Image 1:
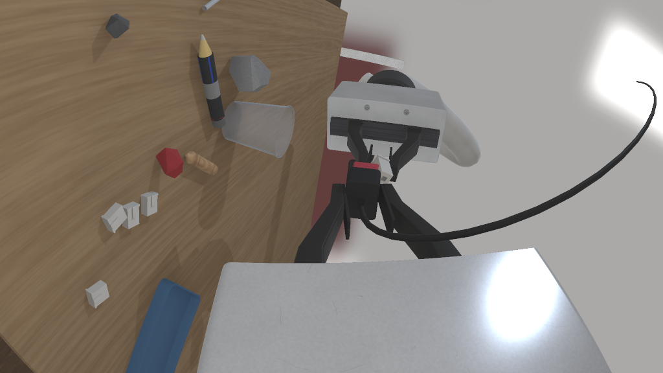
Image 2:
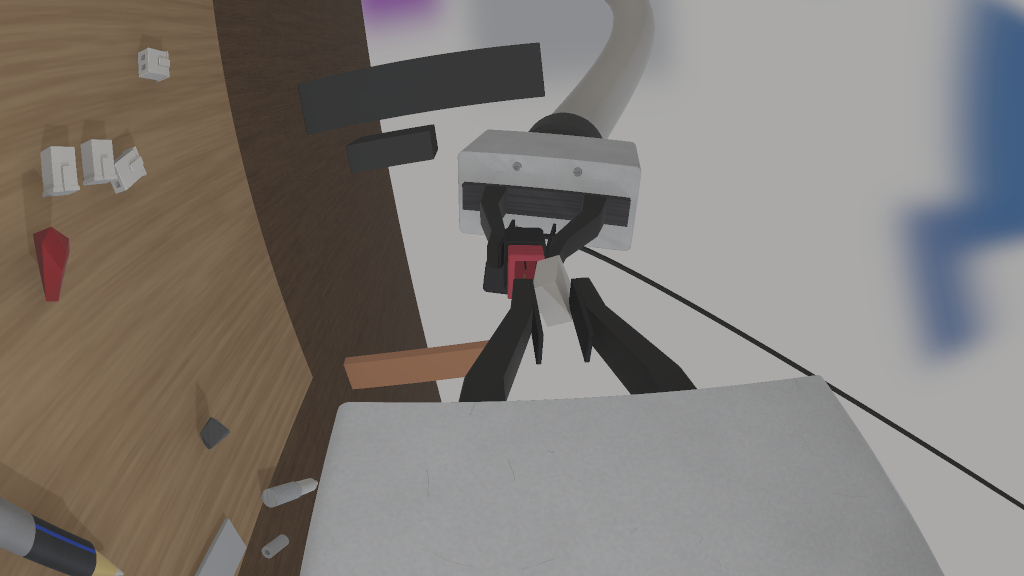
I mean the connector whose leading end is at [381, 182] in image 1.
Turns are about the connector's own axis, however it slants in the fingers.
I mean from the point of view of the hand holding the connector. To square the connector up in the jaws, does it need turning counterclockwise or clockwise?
clockwise
